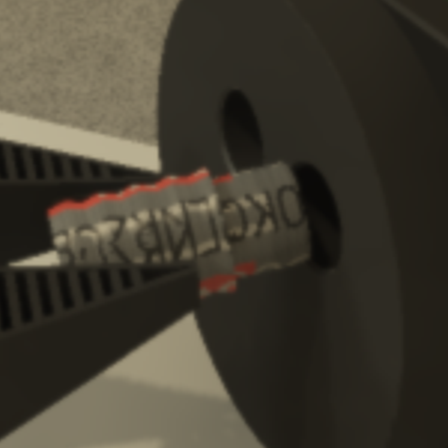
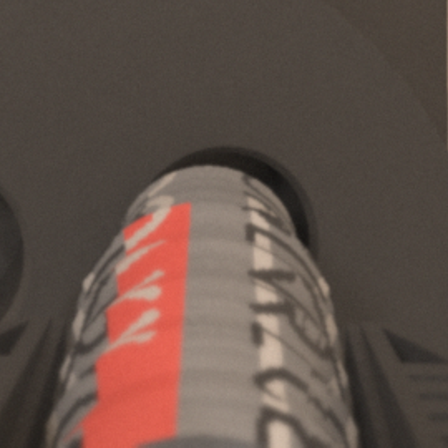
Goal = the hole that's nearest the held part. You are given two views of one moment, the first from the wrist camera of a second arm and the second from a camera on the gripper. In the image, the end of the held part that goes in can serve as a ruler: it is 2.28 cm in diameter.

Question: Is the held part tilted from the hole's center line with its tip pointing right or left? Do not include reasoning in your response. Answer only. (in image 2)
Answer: Right

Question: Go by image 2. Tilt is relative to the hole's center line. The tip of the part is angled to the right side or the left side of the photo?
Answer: It is angled to the right side.

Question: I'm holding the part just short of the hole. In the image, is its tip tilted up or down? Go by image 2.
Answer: Up

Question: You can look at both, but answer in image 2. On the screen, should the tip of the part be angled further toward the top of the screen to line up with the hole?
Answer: No

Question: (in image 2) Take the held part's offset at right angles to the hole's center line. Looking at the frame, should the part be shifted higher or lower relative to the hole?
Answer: Lower

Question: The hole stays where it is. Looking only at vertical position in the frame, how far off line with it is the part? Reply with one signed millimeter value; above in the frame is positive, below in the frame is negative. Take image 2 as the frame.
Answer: +1 mm
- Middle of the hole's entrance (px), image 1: (312, 218)
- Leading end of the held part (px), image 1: (295, 211)
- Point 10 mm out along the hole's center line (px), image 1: (271, 227)
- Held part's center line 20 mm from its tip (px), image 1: (208, 232)
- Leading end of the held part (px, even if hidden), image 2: (207, 249)
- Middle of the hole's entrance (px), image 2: (222, 248)
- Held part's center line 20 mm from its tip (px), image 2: (204, 340)
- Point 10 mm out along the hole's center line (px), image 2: (239, 274)
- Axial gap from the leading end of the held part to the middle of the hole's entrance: 3 mm
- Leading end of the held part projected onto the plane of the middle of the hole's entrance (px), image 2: (203, 242)
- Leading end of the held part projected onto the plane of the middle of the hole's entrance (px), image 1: (307, 208)

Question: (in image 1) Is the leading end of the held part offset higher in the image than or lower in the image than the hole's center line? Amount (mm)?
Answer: 2 mm higher

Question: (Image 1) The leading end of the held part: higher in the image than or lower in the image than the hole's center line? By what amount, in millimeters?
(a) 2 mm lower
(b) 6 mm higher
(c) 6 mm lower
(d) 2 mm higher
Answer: d

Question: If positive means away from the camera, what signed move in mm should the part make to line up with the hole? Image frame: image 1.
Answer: -1 mm

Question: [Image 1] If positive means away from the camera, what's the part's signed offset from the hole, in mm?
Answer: +1 mm
